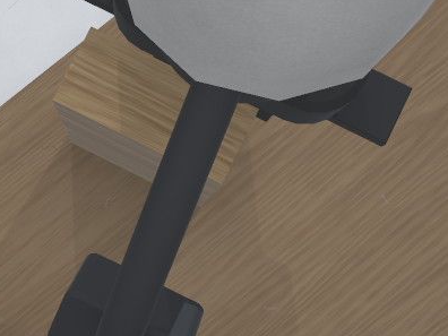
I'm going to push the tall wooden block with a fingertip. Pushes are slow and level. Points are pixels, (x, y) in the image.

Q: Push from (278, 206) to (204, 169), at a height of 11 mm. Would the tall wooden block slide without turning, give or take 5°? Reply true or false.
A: true
